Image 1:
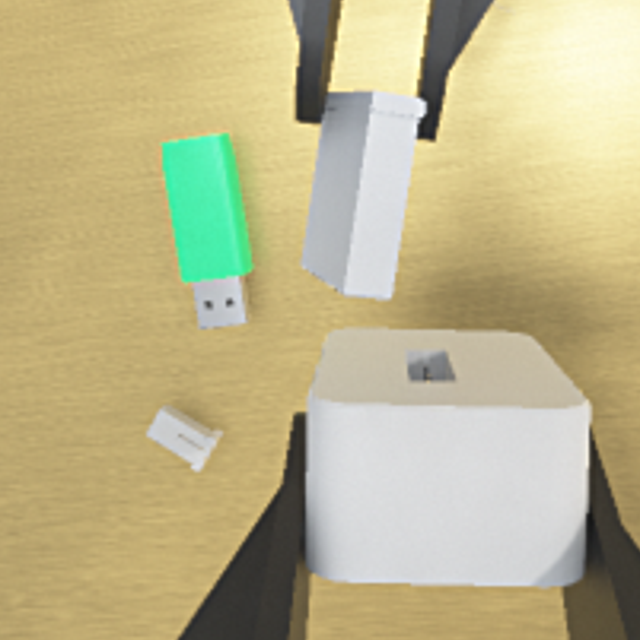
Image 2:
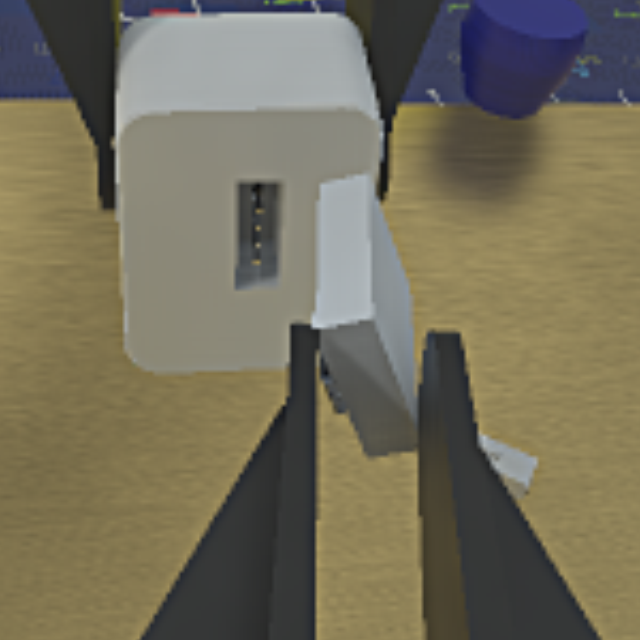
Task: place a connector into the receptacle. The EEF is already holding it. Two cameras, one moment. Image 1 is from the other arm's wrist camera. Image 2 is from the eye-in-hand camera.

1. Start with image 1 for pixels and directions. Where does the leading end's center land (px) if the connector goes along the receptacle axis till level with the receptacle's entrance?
(340, 383)

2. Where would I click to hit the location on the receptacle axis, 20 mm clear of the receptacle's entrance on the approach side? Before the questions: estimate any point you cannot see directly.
(433, 210)

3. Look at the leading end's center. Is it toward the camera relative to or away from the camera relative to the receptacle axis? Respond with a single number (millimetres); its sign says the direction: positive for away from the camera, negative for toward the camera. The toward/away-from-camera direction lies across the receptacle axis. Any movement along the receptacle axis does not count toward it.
-11

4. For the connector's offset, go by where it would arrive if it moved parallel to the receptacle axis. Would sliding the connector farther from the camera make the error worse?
No

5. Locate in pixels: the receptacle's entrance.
(429, 364)

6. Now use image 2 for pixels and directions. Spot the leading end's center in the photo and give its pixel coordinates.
(366, 235)

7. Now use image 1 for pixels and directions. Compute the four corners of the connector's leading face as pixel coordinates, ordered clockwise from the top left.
(300, 267), (342, 271), (391, 300), (343, 296)

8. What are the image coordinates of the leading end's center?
(342, 282)

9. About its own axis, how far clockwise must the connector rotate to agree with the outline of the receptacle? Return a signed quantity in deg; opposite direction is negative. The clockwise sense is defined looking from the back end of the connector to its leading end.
20

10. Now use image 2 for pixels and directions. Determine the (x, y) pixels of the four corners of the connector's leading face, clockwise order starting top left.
(319, 181), (368, 171), (410, 286), (364, 295)

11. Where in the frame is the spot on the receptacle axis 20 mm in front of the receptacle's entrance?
(271, 362)

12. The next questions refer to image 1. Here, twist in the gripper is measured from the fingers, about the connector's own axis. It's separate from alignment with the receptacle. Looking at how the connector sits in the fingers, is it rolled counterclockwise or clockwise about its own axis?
Counterclockwise

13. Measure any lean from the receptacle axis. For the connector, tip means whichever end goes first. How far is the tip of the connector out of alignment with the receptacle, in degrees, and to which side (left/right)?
7 degrees, left

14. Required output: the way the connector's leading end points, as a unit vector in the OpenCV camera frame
[-0.15, 0.99, 0.06]

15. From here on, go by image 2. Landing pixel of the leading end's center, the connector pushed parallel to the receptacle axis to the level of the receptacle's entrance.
(352, 166)

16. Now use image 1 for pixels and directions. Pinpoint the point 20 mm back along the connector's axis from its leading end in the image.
(367, 112)

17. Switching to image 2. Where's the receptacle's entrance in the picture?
(259, 236)

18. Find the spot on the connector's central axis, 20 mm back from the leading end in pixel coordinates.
(369, 375)
